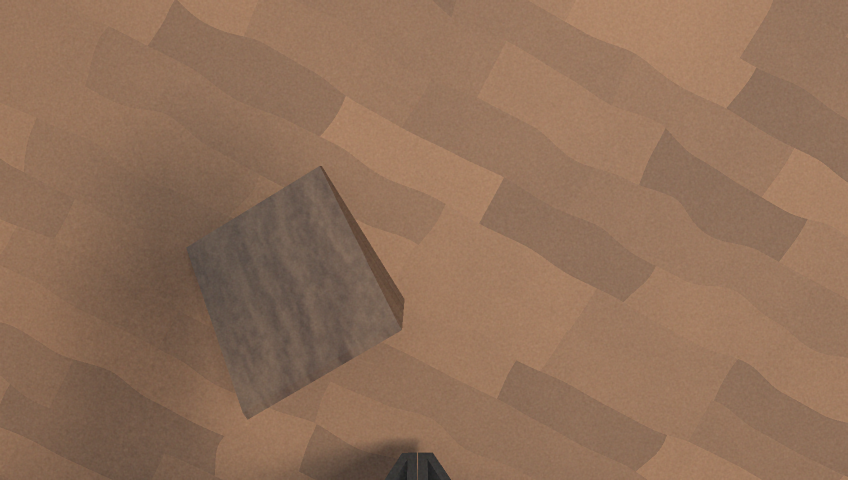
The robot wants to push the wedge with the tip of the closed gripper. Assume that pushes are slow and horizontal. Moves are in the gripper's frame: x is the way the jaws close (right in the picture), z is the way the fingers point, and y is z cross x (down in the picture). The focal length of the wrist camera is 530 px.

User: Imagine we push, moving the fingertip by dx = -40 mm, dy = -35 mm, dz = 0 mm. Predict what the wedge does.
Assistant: It slides, and turns clockwise by about 35° (seen from above).
